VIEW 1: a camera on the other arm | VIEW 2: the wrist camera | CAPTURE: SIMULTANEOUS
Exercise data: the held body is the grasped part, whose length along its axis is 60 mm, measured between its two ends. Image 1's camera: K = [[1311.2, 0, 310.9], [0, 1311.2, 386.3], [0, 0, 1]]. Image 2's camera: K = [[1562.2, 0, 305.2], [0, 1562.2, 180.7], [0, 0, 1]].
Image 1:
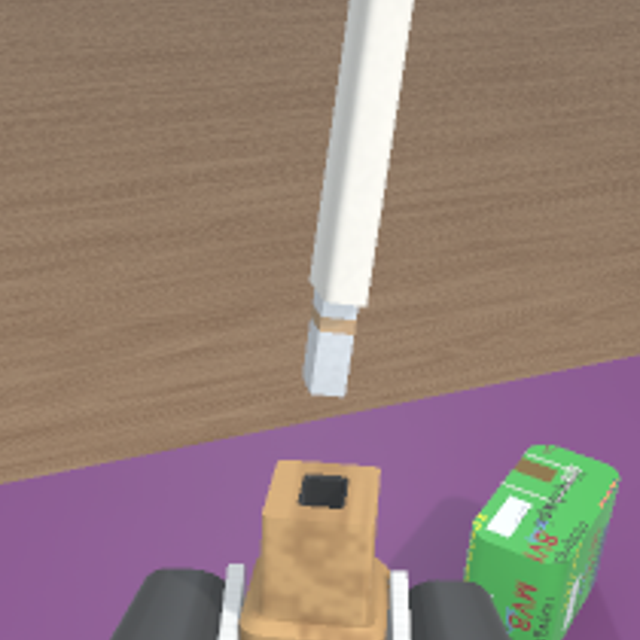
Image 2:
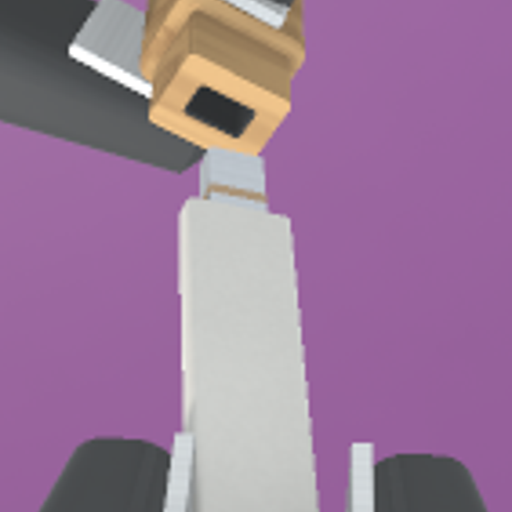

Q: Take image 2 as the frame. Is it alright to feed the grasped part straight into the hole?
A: No. Tilt the grasped part's tail end 4° left and 7° to the near side, pivoting on its tip. Roll it 12° clockwise, as seen from its tail end. Shift the grasped part 1.2 mm left. Then push it straight in.
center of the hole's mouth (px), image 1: (323, 490)
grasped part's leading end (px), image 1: (322, 387)
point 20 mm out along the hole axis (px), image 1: (337, 249)
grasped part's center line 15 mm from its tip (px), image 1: (350, 198)
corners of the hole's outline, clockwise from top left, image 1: (307, 474), (345, 478), (341, 507), (300, 504)
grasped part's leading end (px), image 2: (231, 162)
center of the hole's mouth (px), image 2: (219, 112)
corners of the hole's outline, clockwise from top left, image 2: (202, 86), (253, 112), (237, 136), (185, 111)
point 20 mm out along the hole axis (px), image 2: (214, 238)
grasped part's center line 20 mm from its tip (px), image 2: (241, 324)
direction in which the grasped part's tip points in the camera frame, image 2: [-0.08, -0.67, 0.74]
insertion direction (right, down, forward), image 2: [-0.02, -0.57, 0.82]
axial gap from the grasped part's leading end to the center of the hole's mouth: 8.5 mm
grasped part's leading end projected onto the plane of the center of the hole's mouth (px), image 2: (232, 112)
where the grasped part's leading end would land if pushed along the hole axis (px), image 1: (317, 484)
